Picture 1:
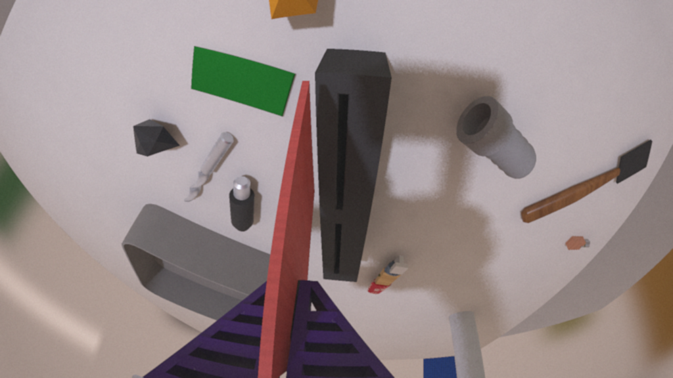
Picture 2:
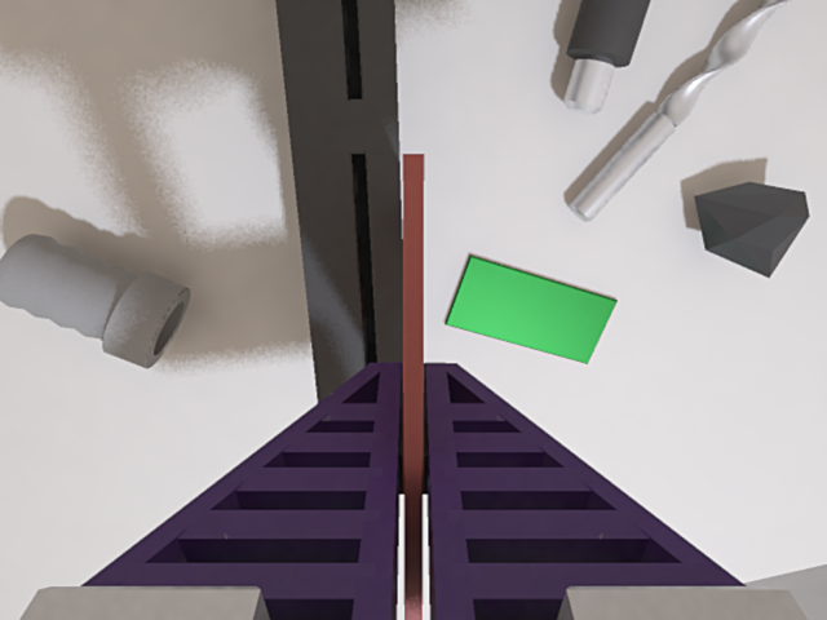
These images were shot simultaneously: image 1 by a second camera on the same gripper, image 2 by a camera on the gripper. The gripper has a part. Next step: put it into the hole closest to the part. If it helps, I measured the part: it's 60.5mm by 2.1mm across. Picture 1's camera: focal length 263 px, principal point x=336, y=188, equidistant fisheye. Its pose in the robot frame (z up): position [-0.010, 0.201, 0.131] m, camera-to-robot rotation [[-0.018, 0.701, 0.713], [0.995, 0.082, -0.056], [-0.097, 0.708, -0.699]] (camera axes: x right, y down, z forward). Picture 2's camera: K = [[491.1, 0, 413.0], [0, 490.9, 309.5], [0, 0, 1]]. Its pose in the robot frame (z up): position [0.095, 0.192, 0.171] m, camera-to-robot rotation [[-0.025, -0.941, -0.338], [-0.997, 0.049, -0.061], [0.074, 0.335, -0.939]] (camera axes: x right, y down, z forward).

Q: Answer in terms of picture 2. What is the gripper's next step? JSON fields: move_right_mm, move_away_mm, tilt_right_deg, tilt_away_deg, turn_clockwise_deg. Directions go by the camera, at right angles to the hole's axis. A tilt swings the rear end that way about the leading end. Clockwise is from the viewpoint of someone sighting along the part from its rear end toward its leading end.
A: {"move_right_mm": -11.2, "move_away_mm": -11.6, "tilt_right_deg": 3, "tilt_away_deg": 12, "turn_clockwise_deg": -2}
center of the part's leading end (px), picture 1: x=309, y=147
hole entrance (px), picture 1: x=341, y=162
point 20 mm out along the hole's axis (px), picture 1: x=336, y=197
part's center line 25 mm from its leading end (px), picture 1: x=302, y=206
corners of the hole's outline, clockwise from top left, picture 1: x=338, y=94, x=348, y=95, x=342, y=210, x=335, y=209
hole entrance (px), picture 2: x=365, y=278
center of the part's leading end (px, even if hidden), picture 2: x=413, y=324
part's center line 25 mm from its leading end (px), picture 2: x=413, y=345
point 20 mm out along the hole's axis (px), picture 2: x=364, y=303
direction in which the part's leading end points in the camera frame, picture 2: [0.00, -0.14, 0.99]
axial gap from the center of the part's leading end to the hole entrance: 6.1 mm
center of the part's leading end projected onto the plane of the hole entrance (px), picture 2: x=411, y=316
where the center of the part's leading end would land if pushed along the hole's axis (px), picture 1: x=312, y=138
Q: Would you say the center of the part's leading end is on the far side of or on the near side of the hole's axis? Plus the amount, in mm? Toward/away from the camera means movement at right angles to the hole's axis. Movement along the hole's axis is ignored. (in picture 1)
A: 9.1 mm to the near side
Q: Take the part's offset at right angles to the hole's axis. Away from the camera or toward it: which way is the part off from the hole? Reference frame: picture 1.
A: toward
